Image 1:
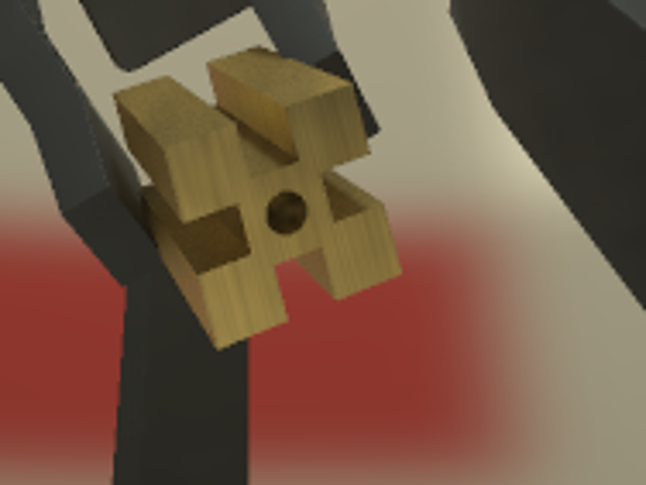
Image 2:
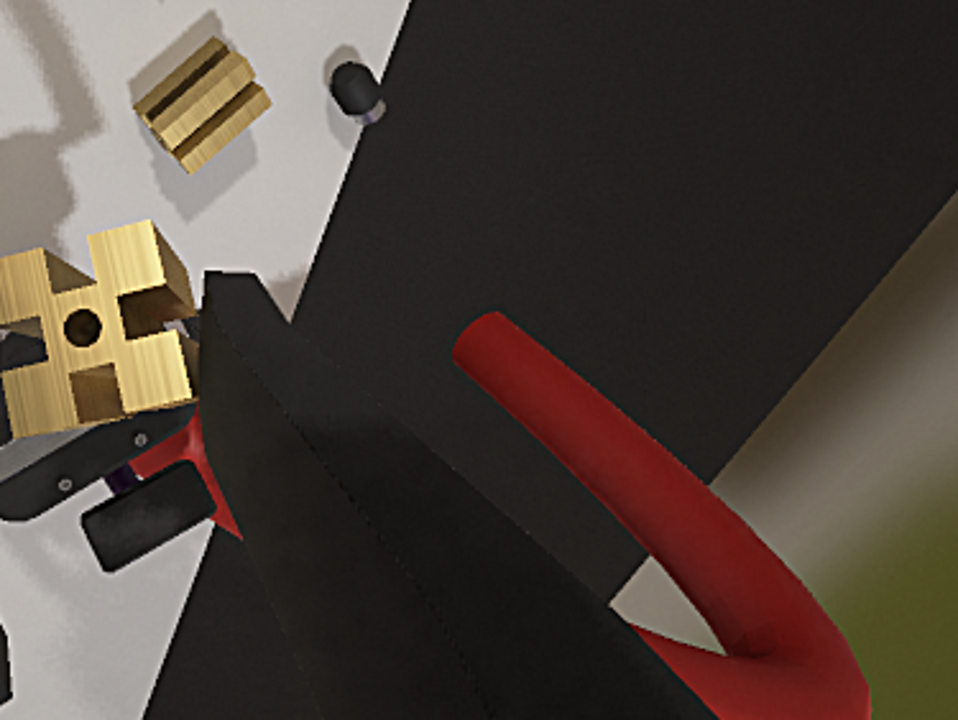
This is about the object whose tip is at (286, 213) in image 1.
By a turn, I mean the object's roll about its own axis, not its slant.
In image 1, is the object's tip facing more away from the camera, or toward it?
Toward
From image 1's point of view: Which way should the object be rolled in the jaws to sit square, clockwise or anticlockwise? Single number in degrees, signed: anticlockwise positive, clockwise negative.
15
